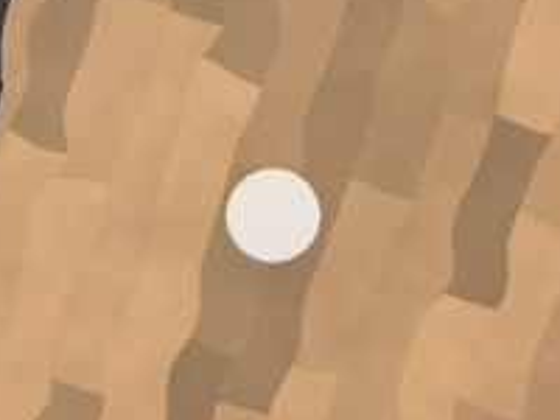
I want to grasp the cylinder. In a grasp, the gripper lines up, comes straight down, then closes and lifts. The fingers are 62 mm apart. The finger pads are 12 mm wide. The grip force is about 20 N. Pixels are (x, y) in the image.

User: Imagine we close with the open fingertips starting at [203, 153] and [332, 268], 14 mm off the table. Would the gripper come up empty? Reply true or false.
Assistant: false
